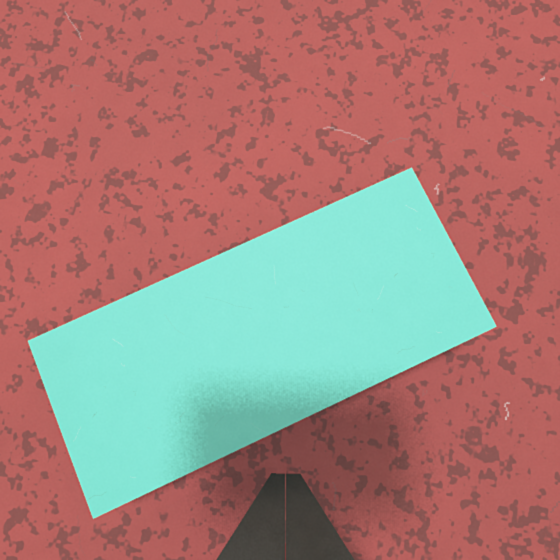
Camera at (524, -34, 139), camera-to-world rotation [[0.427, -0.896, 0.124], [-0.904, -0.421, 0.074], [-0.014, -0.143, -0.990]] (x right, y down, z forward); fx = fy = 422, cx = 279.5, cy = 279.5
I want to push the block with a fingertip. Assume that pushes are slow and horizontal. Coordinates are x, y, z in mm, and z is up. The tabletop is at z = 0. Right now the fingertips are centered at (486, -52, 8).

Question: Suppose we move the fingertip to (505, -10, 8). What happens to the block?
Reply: It slides, and turns clockwise by about 30° (seen from above).

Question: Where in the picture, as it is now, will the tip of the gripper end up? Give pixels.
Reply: (187, 363)

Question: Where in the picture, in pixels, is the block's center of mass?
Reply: (263, 334)

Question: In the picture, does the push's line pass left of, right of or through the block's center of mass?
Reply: Left of it

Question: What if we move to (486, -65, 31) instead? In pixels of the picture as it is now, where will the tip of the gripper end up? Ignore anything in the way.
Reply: (337, 542)
